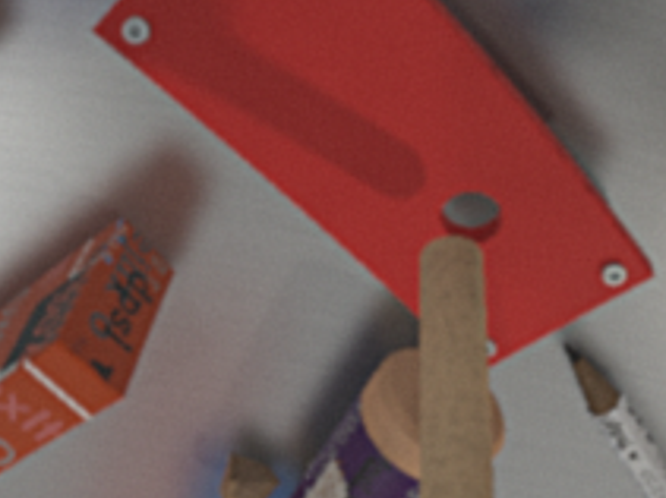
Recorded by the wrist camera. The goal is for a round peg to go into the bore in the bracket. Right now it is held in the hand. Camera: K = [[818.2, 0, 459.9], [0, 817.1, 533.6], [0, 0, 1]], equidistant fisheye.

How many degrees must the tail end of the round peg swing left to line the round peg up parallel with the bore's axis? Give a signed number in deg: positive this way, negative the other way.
1.3

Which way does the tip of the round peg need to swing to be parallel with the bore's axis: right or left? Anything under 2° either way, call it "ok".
ok

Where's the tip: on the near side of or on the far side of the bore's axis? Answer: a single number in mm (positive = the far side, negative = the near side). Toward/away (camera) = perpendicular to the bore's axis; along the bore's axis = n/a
0

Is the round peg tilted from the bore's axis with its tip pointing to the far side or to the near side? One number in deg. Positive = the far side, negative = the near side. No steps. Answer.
-12.8

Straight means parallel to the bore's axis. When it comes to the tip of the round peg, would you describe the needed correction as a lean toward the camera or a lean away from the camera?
Away
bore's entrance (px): (471, 218)
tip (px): (451, 257)
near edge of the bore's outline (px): (471, 192)
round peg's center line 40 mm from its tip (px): (456, 488)
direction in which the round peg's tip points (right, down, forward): [-0.02, -0.92, 0.40]
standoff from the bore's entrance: 12 mm
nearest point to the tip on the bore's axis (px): (472, 256)
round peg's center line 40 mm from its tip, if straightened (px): (448, 447)
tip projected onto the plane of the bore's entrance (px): (452, 219)
